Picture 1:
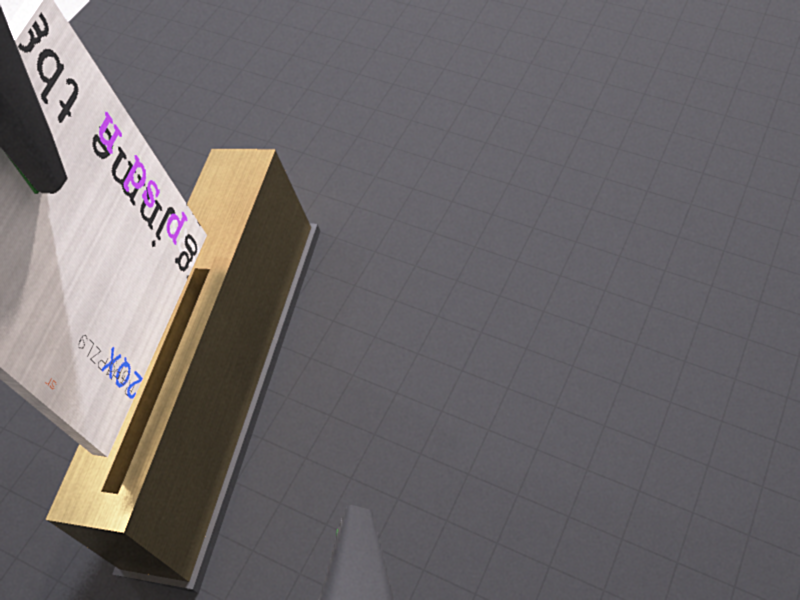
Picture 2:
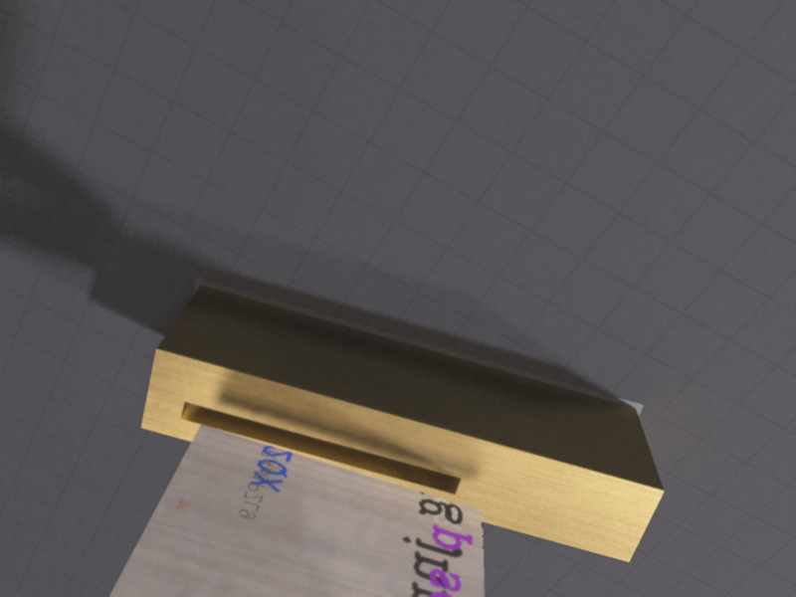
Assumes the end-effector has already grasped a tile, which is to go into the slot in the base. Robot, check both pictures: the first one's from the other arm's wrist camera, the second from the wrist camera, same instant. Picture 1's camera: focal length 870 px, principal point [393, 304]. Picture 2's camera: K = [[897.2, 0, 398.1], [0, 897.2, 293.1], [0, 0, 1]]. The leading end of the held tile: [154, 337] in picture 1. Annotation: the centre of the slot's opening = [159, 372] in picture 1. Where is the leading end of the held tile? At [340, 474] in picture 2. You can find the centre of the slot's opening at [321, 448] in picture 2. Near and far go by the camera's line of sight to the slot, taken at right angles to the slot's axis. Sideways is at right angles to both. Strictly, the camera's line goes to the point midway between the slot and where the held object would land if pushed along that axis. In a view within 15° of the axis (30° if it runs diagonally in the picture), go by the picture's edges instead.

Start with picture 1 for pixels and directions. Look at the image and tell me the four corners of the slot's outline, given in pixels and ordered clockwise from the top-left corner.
[194, 268], [210, 268], [118, 494], [100, 491]
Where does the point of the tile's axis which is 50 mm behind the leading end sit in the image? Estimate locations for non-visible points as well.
[45, 211]
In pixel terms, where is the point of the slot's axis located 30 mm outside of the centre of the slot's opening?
[103, 307]
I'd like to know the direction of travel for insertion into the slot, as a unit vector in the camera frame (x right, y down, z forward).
[0.22, 0.56, 0.80]
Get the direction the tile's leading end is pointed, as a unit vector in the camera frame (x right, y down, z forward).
[0.23, 0.56, 0.80]
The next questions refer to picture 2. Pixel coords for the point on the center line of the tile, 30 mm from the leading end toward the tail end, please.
[320, 562]
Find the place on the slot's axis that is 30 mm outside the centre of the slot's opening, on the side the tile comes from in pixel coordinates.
[299, 530]
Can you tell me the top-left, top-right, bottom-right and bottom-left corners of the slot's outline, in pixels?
[184, 401], [461, 478], [455, 494], [180, 418]
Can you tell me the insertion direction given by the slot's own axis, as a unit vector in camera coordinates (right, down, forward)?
[0.07, -0.39, 0.92]
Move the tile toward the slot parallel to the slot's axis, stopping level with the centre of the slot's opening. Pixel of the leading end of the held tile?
[344, 455]
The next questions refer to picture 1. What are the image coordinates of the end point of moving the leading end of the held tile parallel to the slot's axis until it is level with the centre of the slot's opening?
[167, 353]
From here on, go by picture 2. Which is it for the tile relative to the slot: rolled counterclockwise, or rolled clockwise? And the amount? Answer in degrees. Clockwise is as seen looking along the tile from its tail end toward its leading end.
clockwise, 2 degrees
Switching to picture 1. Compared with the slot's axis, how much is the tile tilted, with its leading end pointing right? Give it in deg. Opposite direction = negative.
+1
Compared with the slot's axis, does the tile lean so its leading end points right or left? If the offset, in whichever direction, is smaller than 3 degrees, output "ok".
ok
